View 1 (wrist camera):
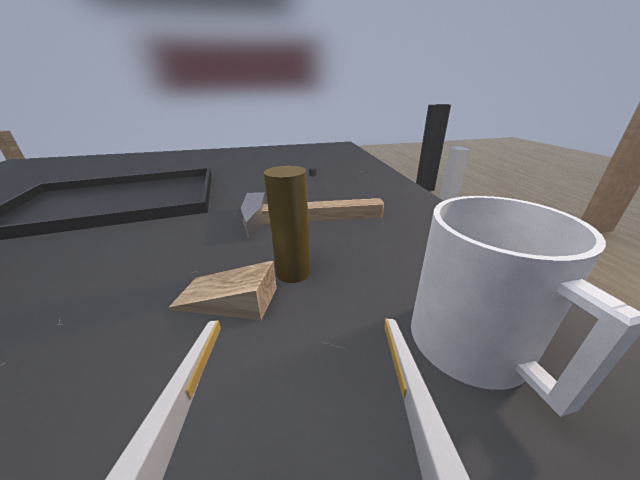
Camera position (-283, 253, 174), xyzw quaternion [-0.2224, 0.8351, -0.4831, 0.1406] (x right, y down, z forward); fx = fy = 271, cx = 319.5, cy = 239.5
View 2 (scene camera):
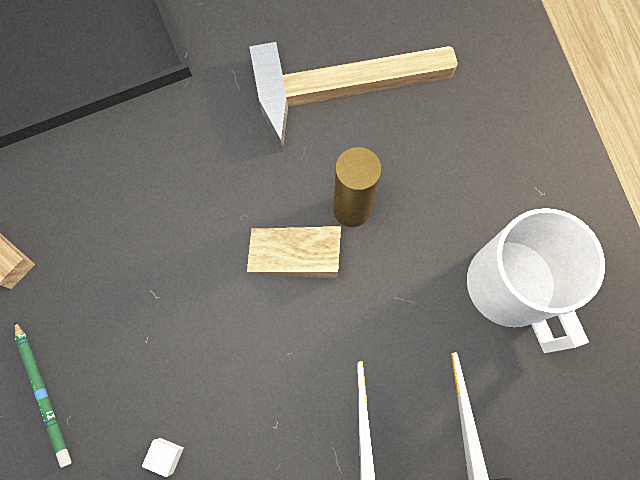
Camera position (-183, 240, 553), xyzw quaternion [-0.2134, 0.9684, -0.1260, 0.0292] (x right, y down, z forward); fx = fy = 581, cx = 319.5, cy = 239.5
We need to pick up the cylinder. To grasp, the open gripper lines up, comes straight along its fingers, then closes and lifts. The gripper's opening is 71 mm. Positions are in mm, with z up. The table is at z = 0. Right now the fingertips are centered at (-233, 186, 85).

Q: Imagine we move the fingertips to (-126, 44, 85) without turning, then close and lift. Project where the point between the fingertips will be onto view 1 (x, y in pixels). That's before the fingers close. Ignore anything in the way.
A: (291, 189)

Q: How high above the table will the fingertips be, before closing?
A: 85 mm

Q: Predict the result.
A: It's held firmly, and lifts cleanly.

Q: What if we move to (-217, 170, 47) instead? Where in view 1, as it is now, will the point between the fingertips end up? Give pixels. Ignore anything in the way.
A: (297, 342)

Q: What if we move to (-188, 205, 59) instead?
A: (208, 353)

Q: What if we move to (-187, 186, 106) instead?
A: (217, 254)

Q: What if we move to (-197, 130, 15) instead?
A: (308, 322)

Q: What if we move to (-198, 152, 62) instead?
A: (288, 293)

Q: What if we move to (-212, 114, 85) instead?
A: (337, 239)

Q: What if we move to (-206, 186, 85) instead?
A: (254, 302)
